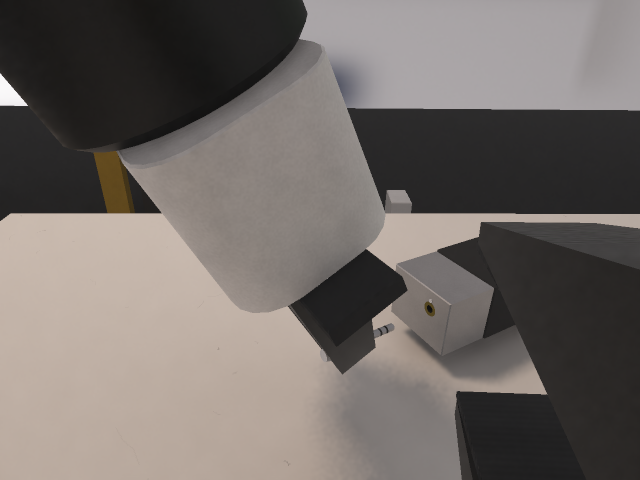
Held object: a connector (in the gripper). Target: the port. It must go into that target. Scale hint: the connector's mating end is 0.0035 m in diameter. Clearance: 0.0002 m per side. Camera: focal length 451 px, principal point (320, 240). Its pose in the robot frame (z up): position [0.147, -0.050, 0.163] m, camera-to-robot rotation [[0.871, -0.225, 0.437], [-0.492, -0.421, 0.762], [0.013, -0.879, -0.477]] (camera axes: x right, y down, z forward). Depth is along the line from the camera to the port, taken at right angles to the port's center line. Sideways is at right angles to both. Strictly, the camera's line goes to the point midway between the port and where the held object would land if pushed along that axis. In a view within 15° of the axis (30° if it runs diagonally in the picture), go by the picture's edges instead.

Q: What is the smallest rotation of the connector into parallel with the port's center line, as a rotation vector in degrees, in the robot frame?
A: [0, -3, -5]

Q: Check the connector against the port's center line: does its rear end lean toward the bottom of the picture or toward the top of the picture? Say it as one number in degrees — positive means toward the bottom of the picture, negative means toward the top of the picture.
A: 2

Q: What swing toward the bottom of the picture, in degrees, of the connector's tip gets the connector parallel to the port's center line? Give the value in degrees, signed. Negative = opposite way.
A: 2

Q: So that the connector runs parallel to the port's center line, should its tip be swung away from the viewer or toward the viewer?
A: toward

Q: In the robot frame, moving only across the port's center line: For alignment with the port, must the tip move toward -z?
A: no

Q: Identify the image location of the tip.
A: (392, 326)

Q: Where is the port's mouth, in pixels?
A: (429, 309)

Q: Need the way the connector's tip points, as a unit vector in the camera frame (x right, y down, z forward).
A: [0.83, -0.22, 0.52]

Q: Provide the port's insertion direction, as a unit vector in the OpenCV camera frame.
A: [0.87, -0.22, 0.44]

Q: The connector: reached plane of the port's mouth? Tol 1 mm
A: no

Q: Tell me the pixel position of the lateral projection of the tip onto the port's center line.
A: (392, 323)

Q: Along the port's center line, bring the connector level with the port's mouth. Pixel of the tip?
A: (429, 312)

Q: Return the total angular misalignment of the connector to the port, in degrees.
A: 5
